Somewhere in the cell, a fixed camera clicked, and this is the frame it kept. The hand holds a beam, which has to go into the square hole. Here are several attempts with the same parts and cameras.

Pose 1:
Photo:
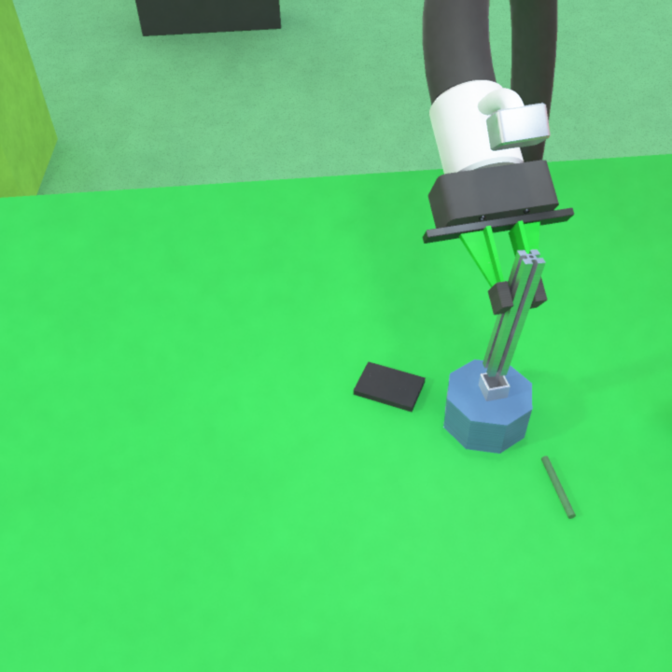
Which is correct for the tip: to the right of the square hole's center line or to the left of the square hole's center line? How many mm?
2 mm left
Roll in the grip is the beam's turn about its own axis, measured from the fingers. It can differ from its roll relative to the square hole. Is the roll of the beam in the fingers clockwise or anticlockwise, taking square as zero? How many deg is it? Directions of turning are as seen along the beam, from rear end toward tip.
2° clockwise
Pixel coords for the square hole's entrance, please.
(495, 379)
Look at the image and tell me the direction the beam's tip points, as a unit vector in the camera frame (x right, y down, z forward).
[-0.07, 0.72, 0.69]

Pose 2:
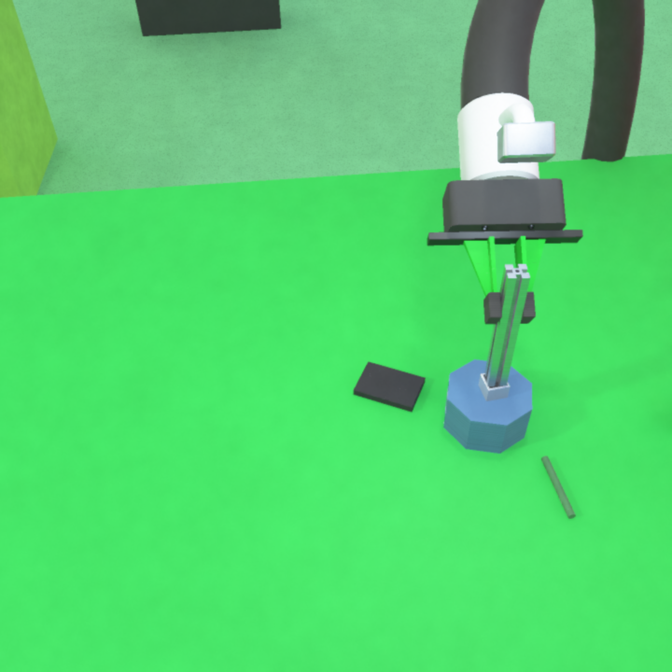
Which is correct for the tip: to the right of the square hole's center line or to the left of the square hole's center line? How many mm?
0 mm
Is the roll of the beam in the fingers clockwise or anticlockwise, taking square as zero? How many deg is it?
0°
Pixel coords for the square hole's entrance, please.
(495, 379)
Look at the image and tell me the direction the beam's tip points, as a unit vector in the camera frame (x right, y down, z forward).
[0.02, 0.71, 0.70]

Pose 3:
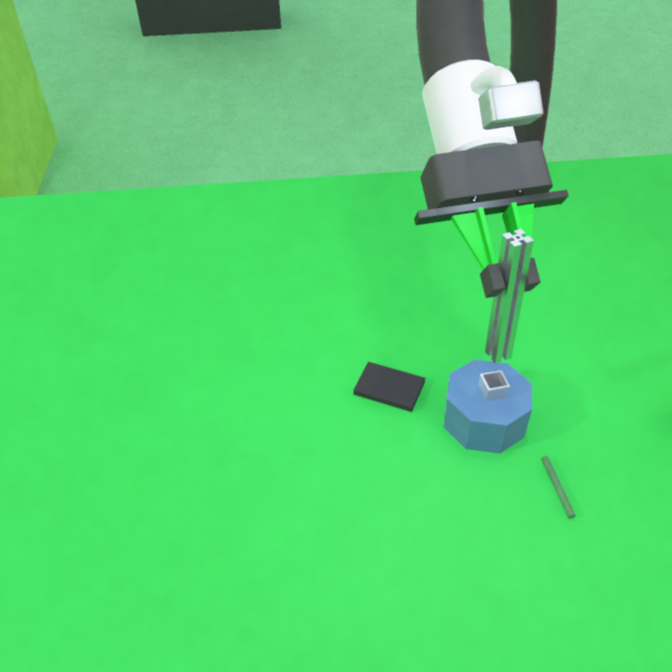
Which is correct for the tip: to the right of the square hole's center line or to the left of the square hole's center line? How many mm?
2 mm left
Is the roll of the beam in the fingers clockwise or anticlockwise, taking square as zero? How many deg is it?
11° anticlockwise
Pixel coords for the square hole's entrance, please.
(495, 379)
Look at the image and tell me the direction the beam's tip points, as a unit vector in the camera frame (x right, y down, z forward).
[0.04, 0.73, 0.69]

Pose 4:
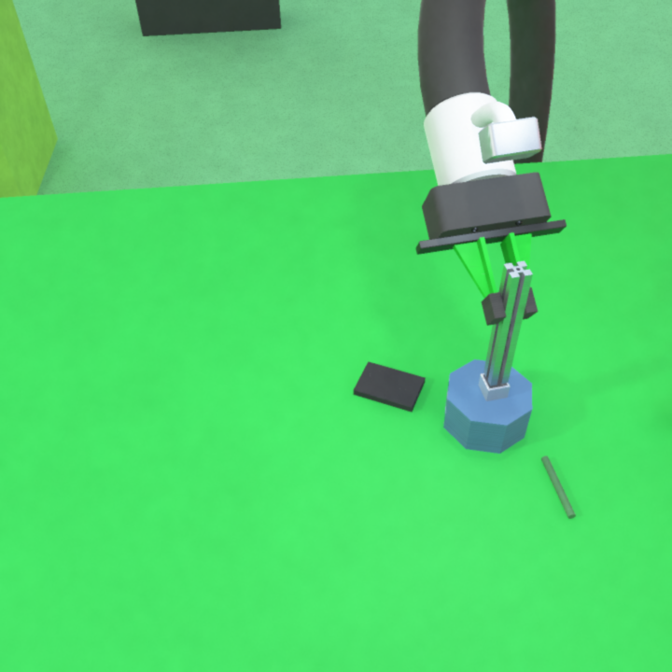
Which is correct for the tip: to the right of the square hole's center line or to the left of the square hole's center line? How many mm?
0 mm
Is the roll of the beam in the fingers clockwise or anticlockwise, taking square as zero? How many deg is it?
0°
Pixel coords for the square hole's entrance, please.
(495, 379)
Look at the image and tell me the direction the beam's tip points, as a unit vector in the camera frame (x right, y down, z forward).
[0.02, 0.71, 0.70]

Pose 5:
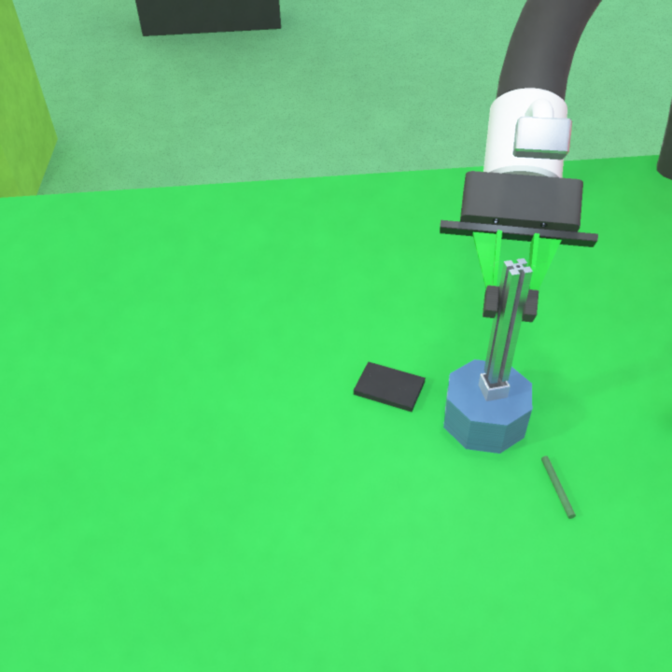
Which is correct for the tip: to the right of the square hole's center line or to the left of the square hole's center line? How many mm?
0 mm
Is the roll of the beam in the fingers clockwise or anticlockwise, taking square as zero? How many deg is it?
23° anticlockwise
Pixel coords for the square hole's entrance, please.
(495, 379)
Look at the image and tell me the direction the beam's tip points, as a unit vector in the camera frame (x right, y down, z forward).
[0.02, 0.71, 0.70]

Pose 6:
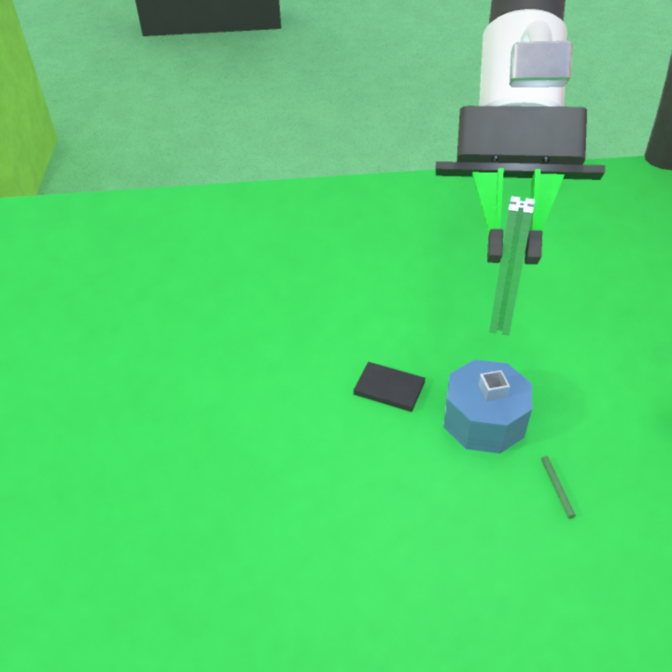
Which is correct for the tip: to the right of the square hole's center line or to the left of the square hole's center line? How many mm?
4 mm left
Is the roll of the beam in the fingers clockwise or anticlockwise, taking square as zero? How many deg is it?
8° clockwise
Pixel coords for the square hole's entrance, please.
(495, 379)
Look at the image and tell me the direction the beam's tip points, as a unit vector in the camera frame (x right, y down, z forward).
[0.04, 0.71, 0.71]

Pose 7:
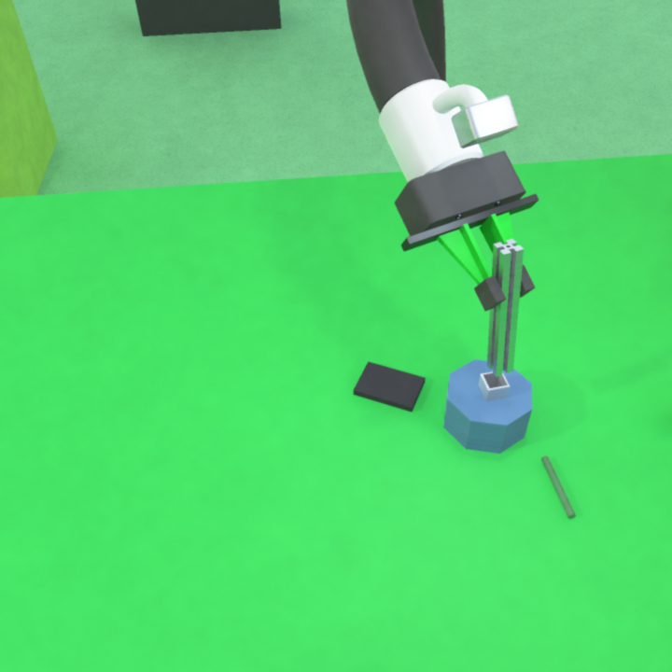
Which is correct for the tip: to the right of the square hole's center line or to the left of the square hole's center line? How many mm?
2 mm right
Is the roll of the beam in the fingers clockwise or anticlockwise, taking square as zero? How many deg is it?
8° clockwise
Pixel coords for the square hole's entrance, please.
(495, 379)
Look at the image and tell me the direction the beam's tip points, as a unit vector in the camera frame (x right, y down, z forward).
[0.09, 0.78, 0.62]
